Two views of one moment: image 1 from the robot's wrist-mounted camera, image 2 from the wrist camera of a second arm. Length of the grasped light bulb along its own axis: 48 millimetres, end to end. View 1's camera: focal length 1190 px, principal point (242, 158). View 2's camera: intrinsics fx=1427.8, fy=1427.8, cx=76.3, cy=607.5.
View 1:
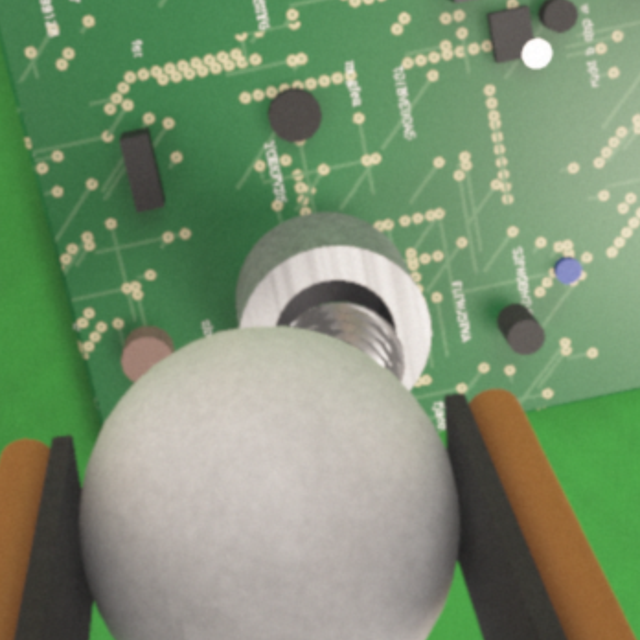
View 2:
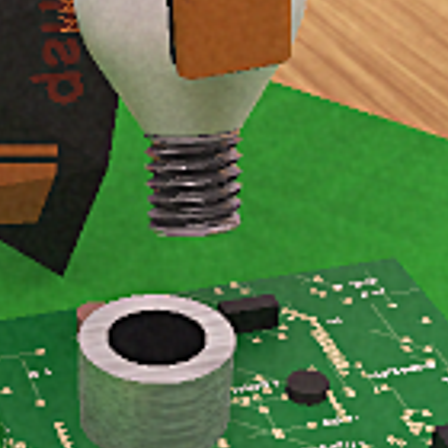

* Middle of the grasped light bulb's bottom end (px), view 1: (344, 357)
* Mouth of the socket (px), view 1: (335, 337)
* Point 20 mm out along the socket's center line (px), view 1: (355, 407)
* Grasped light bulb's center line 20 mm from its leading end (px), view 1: (302, 445)
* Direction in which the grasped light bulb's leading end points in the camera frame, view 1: [0.28, -0.26, 0.92]
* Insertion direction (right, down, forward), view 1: [-0.03, -0.24, 0.97]
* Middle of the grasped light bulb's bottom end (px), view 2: (194, 227)
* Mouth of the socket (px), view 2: (156, 337)
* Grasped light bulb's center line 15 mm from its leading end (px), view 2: (192, 120)
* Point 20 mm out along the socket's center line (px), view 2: (161, 220)
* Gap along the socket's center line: 18.0 mm
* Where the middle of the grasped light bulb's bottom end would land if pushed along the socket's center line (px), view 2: (188, 332)
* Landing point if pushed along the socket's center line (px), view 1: (327, 300)
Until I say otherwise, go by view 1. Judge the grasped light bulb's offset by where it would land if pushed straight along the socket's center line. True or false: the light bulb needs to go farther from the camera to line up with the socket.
True
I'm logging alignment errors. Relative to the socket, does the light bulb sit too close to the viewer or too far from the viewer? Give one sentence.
It sits too close to the viewer.
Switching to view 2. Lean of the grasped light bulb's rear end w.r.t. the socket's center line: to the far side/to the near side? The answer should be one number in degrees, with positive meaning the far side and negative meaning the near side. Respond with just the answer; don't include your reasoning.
18
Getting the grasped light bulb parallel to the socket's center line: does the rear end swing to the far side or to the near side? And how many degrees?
18° to the near side
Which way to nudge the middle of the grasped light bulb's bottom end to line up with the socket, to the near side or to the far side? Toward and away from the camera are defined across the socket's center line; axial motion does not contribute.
Near side
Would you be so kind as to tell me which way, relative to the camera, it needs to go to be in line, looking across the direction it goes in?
Toward the camera
